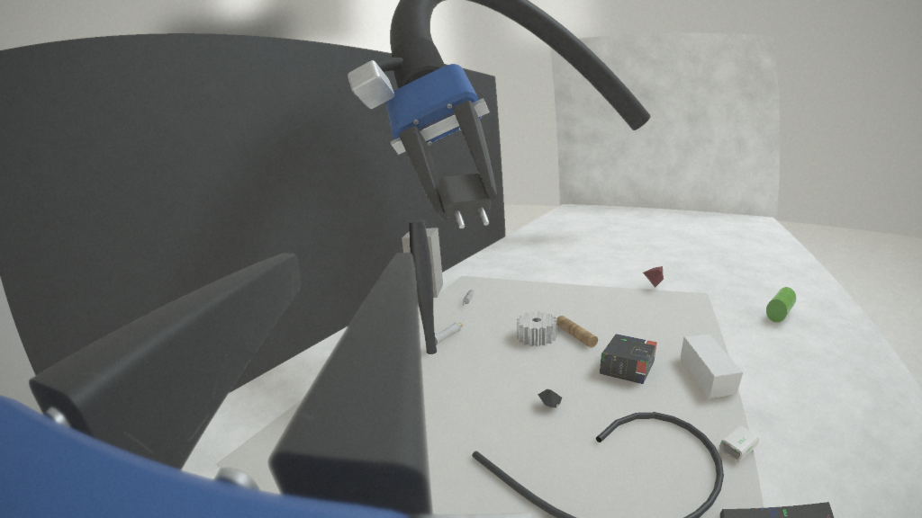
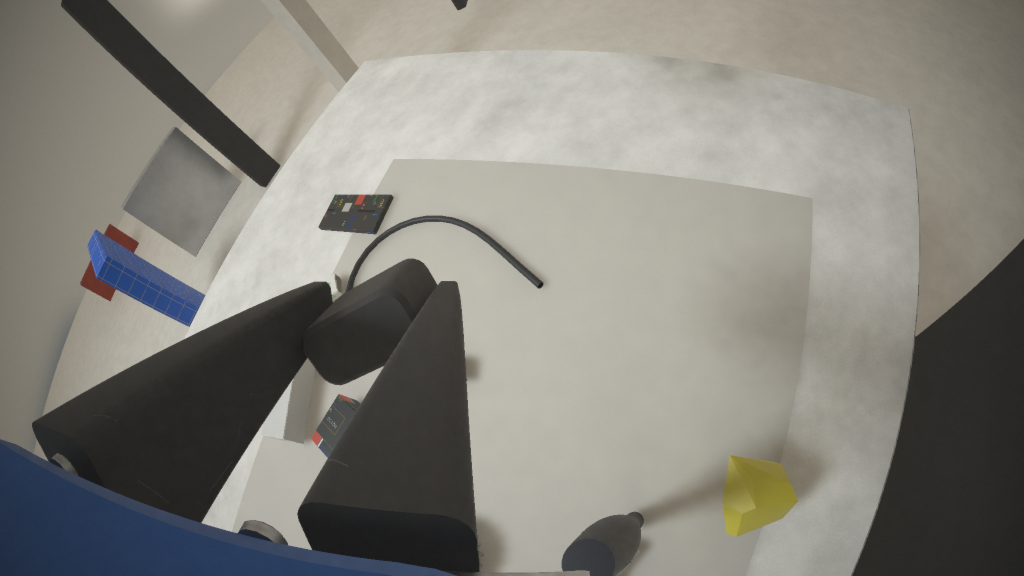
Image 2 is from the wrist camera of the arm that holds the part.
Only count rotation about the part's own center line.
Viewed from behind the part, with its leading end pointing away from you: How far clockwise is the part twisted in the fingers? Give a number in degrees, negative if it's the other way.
-27
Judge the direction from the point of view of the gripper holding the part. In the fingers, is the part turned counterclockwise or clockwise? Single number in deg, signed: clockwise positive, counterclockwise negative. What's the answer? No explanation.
-27
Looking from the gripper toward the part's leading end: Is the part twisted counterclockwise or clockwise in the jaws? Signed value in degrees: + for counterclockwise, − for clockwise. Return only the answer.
27
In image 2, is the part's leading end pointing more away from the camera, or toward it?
Away
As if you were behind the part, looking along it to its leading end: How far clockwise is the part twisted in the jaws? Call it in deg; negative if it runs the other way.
-27
